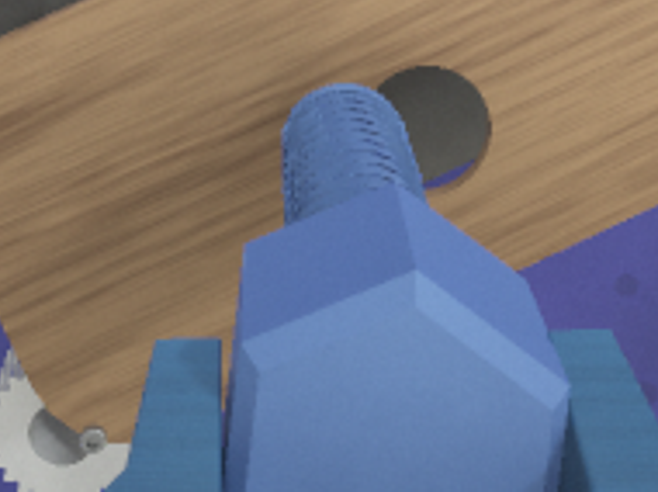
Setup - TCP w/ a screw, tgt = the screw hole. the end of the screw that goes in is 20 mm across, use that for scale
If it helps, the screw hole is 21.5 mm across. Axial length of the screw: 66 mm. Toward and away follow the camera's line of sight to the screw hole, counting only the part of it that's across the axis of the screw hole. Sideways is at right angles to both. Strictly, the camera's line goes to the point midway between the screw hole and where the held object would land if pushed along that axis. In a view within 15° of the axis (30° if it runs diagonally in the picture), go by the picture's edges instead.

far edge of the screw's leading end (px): (364, 198)
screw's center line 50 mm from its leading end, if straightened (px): (415, 382)
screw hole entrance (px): (424, 131)
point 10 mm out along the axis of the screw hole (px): (440, 165)
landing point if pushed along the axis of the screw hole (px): (341, 134)
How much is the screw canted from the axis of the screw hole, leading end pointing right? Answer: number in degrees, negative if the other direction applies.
3
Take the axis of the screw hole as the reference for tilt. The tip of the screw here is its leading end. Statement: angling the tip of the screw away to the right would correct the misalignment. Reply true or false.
false
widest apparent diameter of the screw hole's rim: 136 px
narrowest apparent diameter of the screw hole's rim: 129 px
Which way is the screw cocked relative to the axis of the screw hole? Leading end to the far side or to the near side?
far side
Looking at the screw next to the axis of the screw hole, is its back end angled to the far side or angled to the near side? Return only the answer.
near side
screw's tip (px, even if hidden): (344, 143)
